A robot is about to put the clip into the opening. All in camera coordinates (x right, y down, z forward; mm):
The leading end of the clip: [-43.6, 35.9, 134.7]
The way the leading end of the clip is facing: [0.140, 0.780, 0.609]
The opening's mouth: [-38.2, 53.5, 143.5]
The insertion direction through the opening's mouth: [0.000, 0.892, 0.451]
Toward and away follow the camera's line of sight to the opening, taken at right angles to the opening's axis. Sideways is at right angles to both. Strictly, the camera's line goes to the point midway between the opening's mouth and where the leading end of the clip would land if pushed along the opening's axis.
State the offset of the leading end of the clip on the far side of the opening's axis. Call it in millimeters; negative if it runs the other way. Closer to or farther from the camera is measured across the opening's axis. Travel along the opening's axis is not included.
2.1

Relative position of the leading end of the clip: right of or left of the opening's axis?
left

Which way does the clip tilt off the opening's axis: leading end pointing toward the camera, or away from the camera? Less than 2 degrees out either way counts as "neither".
away

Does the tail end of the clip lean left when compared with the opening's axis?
yes
